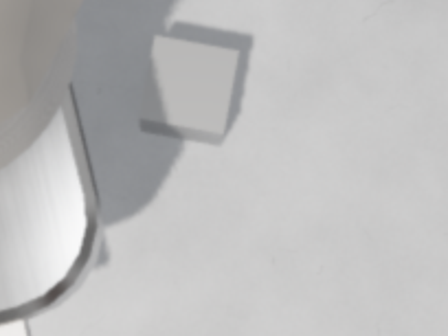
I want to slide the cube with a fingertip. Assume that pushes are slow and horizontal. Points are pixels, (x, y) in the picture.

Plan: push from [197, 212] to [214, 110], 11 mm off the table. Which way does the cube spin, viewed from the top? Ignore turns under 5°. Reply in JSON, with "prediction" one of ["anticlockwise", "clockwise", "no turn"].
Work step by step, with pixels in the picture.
In the picture, it goes mostly up.
The center of mass is at [188, 92].
The push's line passes right of the center of mass.
Pushing up, right of the center of mass, turns it counterclockwise.
Answer: {"prediction": "anticlockwise"}
